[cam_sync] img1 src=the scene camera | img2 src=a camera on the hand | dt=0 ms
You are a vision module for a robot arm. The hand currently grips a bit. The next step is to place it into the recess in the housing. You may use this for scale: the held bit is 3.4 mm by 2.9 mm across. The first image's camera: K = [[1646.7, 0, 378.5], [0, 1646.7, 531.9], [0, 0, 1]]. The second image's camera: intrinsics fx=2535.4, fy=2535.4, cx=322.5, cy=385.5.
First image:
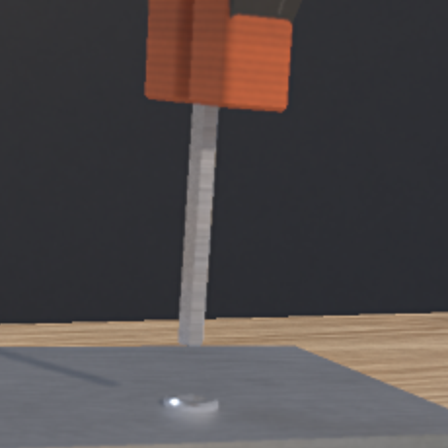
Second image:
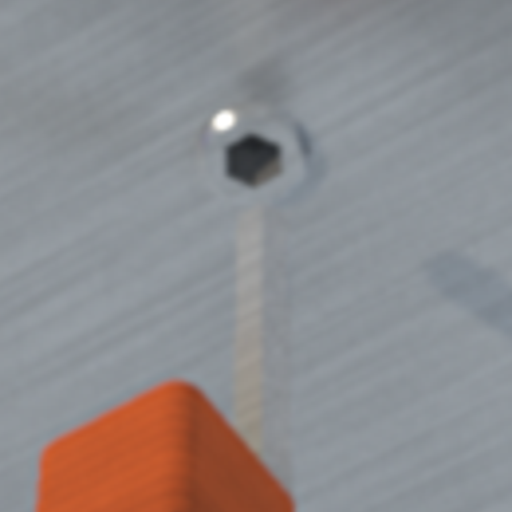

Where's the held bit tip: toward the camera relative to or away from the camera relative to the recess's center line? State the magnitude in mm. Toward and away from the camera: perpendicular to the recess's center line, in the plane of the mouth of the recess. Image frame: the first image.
away, 0.2 mm

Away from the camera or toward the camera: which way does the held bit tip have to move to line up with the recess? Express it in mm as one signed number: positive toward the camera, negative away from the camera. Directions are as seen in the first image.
0.2

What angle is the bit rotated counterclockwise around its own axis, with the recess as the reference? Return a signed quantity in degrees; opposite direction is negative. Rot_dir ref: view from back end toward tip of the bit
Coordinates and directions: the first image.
0

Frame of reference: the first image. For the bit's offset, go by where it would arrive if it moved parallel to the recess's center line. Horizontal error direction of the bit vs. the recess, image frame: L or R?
L

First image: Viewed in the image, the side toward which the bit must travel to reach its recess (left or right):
Right
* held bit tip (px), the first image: (190, 343)
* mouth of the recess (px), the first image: (191, 397)
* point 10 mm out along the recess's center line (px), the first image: (197, 318)
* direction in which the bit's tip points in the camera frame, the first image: [-0.10, 0.96, 0.27]
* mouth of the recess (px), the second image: (253, 160)
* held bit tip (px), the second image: (264, 224)
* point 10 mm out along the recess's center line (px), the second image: (252, 255)
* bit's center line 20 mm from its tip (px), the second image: (263, 442)
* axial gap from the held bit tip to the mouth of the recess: 6.8 mm
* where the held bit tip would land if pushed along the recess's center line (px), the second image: (264, 161)
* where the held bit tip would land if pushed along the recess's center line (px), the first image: (186, 397)
